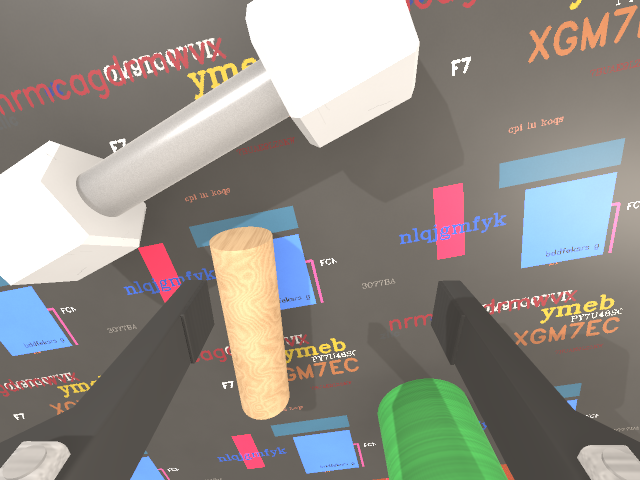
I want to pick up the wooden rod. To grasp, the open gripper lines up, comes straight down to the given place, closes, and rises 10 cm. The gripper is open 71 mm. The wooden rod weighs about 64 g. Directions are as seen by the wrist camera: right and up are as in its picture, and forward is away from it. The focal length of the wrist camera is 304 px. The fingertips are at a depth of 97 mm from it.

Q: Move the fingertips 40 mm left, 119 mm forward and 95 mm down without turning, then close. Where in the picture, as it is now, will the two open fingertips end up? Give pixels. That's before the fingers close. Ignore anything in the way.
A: (214, 402) and (314, 402)

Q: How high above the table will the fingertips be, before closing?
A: 17 mm

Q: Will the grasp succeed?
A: Yes

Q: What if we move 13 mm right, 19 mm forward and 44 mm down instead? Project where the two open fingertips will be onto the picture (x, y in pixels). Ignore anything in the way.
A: (261, 407) and (449, 408)

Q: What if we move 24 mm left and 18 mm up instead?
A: (135, 246) and (358, 246)

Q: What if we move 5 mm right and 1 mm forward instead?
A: (227, 302) and (448, 303)

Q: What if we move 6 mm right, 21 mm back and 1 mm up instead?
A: (204, 316) and (489, 317)
